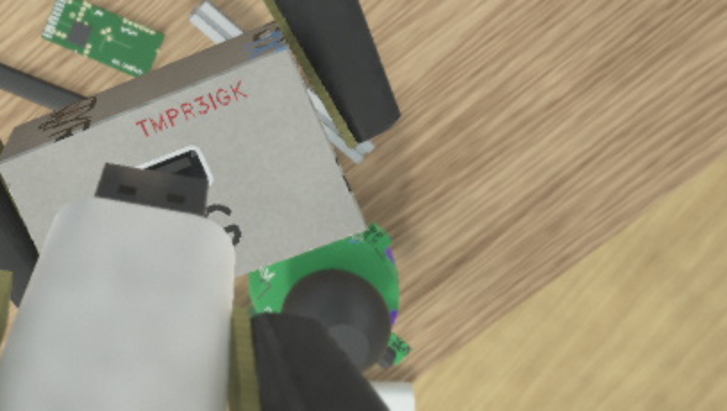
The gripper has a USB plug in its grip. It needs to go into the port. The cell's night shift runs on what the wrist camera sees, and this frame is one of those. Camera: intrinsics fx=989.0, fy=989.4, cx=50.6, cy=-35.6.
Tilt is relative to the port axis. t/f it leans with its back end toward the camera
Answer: false

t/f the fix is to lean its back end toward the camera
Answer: true

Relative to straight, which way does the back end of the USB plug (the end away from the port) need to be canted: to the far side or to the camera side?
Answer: Camera side

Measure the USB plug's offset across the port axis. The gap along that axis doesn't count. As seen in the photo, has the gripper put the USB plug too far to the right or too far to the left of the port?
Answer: It has put it too far to the left.

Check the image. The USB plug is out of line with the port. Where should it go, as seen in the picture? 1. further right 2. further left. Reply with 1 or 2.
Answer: 1

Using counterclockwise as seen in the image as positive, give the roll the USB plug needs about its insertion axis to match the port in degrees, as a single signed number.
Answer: 30.7

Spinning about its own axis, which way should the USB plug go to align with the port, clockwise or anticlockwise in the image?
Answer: It should go anticlockwise.

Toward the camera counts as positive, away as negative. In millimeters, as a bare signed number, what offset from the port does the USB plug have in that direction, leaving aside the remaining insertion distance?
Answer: 8.4

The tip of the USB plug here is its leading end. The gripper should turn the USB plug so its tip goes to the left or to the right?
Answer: So the tip goes to the left.

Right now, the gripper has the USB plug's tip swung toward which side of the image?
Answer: Right
